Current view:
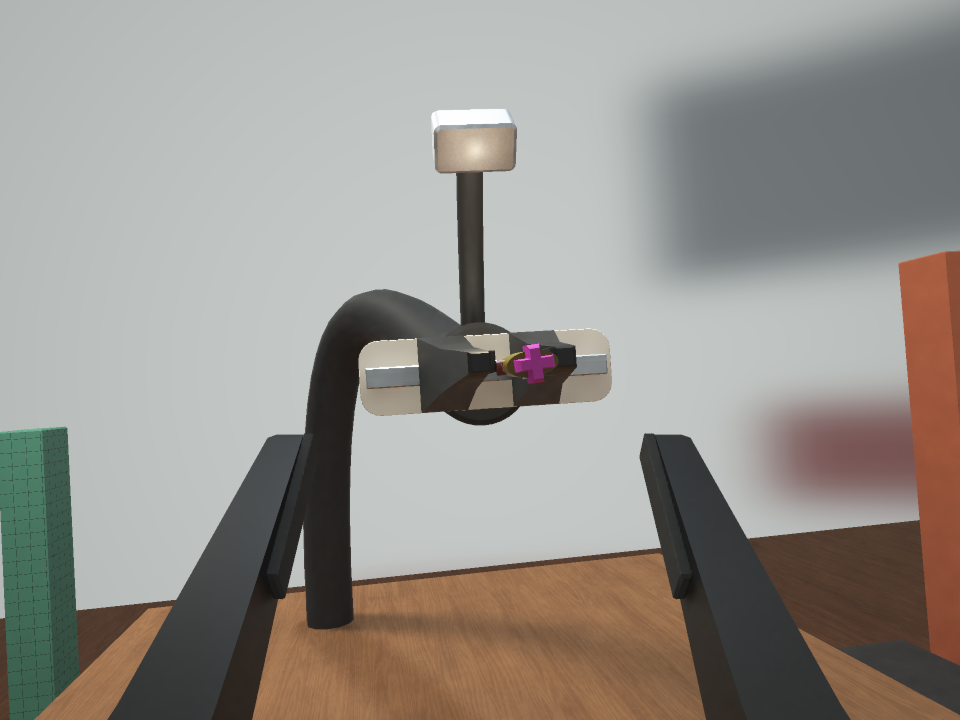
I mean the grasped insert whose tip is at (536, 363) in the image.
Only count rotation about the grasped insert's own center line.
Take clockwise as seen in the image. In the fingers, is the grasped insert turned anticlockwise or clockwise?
Anticlockwise
